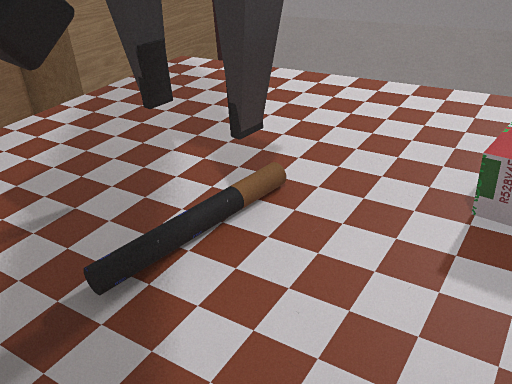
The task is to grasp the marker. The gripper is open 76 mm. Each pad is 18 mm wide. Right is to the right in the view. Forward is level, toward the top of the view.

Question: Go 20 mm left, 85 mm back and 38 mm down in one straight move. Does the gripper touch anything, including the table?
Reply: No.
